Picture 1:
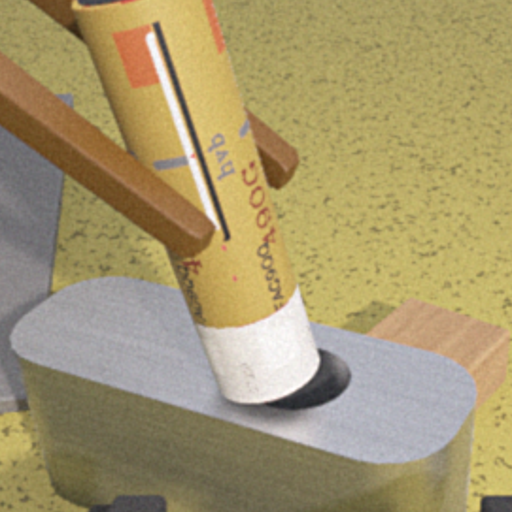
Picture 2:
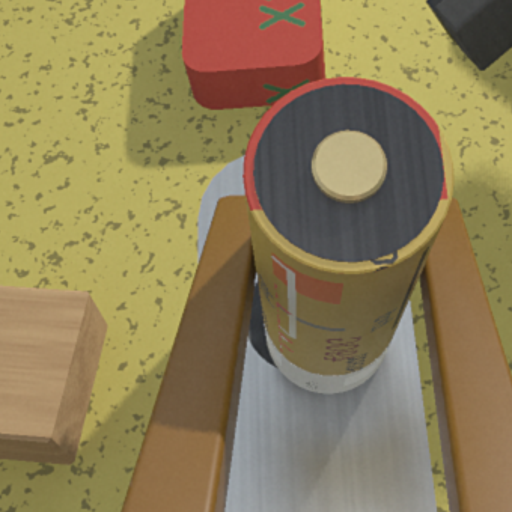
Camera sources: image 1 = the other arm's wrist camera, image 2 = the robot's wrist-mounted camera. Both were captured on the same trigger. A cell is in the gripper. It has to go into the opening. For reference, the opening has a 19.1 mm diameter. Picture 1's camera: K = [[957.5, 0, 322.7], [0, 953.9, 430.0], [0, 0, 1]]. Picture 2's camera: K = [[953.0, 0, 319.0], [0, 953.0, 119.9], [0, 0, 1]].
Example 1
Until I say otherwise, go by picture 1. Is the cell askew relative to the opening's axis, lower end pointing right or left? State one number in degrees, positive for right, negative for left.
11.9
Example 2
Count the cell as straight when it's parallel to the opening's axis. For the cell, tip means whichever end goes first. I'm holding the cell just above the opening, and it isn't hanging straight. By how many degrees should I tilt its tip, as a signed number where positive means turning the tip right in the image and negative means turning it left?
-11.9°
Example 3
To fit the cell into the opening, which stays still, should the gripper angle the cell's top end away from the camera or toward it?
Angle the top end 2.6 degrees toward the camera.
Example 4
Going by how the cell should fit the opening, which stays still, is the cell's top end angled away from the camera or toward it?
The top end is angled 2.6 degrees away from the camera.
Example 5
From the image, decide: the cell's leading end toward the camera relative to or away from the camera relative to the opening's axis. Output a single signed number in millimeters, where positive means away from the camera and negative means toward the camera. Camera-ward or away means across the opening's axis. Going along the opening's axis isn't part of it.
-0.7
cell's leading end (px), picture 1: (268, 372)
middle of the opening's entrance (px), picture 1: (297, 376)
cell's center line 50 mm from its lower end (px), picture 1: (172, 92)
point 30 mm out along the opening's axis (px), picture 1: (287, 221)
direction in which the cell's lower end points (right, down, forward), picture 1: [0.24, 0.77, 0.59]
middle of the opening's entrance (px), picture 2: (306, 313)
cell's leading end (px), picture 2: (327, 330)
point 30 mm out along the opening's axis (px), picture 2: (289, 214)
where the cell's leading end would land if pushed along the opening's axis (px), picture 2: (328, 335)
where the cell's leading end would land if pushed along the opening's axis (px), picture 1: (269, 380)
